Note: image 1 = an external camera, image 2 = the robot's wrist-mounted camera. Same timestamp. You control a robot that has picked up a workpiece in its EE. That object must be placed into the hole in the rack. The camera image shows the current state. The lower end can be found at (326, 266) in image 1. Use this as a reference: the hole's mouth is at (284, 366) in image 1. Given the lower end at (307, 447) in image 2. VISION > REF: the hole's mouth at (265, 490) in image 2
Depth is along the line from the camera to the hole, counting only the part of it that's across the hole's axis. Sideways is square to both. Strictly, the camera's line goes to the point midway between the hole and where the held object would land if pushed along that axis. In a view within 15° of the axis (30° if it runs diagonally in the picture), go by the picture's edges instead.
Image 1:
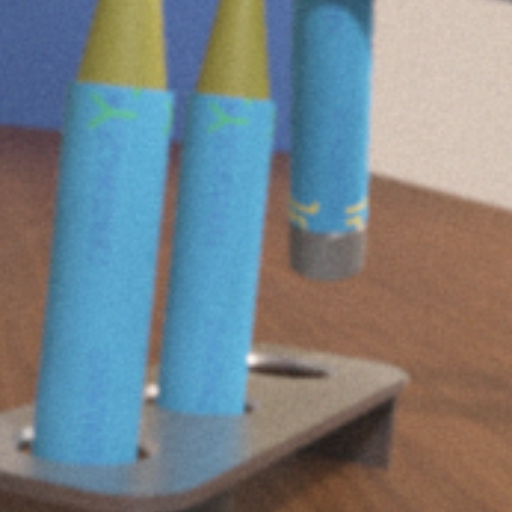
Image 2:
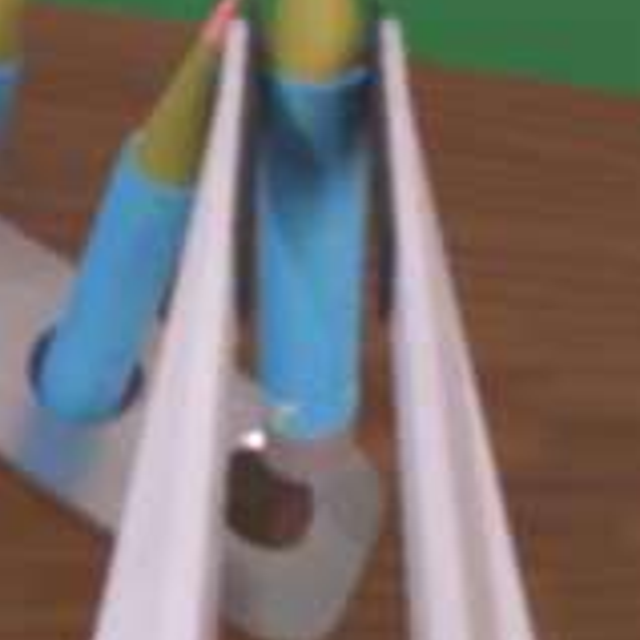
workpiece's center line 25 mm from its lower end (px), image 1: (329, 154)
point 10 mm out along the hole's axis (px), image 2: (284, 456)
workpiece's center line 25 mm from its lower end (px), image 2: (309, 333)
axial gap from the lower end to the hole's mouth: 21.7 mm
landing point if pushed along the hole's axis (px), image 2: (265, 522)
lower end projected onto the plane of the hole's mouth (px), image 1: (314, 369)

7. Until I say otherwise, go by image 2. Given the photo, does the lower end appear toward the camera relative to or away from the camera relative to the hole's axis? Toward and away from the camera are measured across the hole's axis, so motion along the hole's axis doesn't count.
toward

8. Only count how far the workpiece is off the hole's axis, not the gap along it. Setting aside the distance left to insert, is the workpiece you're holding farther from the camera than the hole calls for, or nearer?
Nearer

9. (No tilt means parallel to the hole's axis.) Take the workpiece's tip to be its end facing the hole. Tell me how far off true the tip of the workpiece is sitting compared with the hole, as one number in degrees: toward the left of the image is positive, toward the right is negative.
-20°

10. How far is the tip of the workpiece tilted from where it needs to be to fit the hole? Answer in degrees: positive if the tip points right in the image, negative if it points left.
+20°
